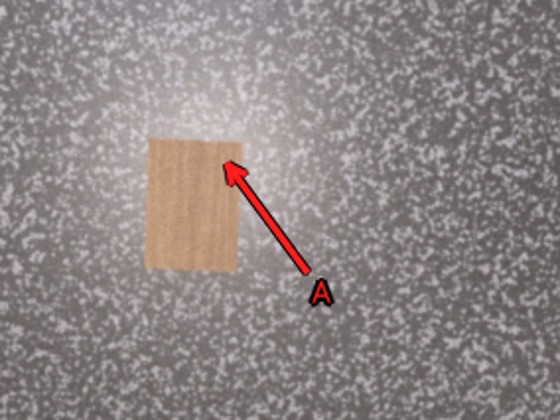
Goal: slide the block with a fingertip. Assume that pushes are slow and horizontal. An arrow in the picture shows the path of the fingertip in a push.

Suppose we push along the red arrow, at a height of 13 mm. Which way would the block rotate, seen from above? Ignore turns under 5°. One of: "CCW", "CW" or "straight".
CCW
